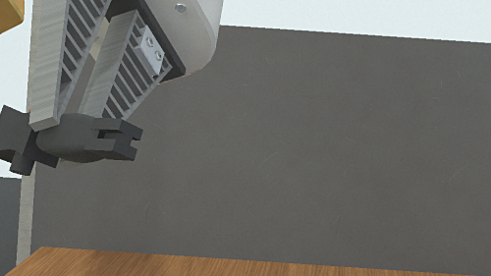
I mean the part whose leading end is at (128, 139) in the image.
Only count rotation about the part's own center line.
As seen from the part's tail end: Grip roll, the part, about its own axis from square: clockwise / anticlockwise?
Clockwise
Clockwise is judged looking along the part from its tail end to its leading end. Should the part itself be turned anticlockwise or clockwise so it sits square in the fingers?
Anticlockwise
